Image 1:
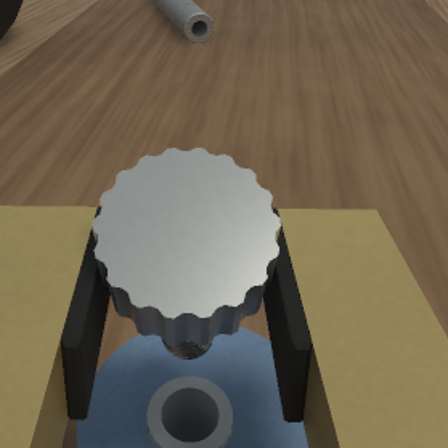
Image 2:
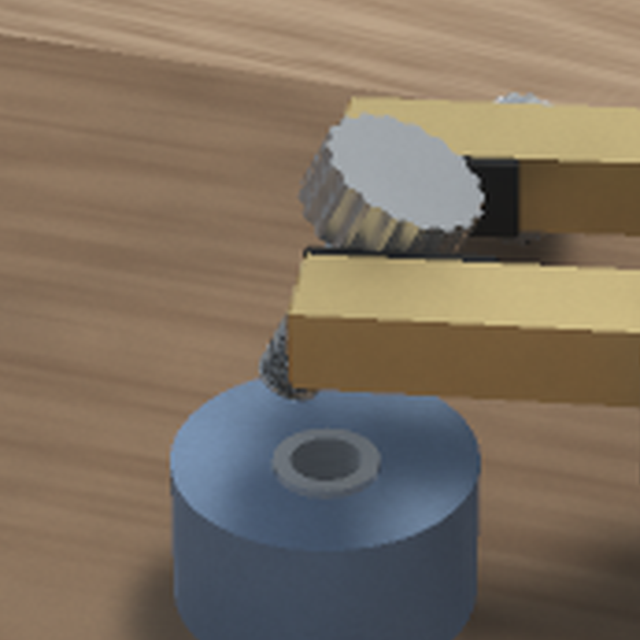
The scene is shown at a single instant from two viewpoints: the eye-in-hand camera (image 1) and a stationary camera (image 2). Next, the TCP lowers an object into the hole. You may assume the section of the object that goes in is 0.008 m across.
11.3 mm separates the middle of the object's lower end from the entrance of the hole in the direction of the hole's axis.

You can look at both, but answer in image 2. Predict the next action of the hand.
Tilt the object's rear end 24.2° left and 4.8° away from the camera, pivoting on its tip. Shift the object 0.4 cm right. Then push it straight in.
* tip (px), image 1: [188, 331]
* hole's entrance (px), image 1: [190, 413]
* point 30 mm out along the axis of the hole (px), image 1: [192, 248]
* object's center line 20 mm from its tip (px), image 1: [187, 273]
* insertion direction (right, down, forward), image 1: [-0.01, 0.92, 0.39]
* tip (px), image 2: [287, 379]
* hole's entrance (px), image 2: [326, 459]
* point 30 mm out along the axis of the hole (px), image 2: [326, 242]
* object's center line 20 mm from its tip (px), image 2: [359, 252]
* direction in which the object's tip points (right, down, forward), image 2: [-0.36, 0.67, 0.65]
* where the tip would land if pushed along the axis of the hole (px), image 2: [288, 458]
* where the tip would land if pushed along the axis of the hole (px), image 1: [187, 386]
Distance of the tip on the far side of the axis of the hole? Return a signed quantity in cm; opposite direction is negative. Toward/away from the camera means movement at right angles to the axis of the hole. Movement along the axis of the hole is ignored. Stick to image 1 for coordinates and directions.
0.4
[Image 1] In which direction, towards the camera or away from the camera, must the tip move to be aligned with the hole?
towards
